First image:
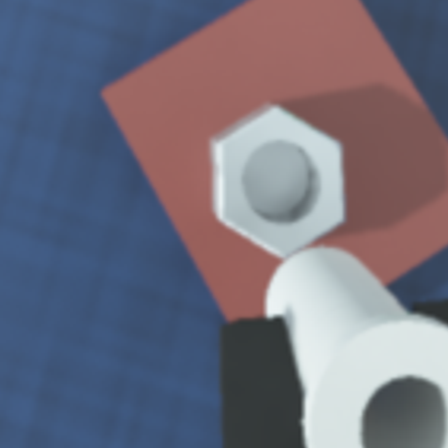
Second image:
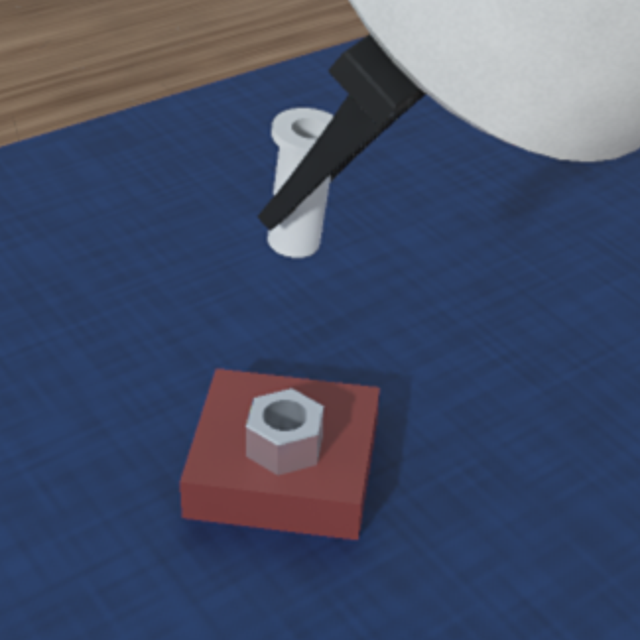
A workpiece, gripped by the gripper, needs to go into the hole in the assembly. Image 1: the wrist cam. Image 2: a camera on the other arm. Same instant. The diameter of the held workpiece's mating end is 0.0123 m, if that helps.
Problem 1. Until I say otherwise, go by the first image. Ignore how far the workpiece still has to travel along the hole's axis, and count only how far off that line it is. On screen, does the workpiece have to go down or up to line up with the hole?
Up

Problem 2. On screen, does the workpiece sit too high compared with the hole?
No

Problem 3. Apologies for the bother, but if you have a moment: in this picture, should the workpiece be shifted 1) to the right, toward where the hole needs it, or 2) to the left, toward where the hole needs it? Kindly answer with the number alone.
1

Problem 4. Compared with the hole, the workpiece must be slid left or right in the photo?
Right

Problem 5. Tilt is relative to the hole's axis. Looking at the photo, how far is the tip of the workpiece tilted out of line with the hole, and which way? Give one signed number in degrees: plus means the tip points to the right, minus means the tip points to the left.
-2°

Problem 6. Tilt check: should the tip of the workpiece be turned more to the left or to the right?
right

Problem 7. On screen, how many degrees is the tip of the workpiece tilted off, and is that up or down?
6°, up

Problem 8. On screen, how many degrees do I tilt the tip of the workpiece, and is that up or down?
6°, down

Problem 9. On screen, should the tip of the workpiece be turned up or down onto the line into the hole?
down
